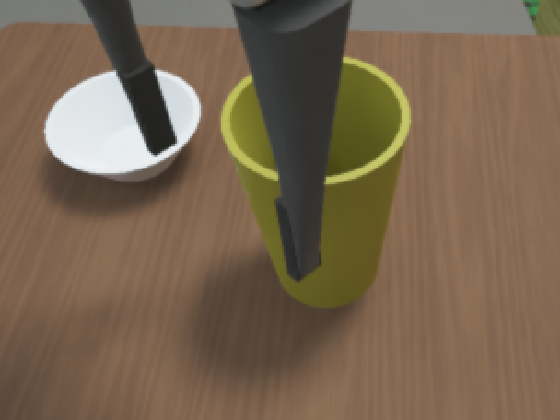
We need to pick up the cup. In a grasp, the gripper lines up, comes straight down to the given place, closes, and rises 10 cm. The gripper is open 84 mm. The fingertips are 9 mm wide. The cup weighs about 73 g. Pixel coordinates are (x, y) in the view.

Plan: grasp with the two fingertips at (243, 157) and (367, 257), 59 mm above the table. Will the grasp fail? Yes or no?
No
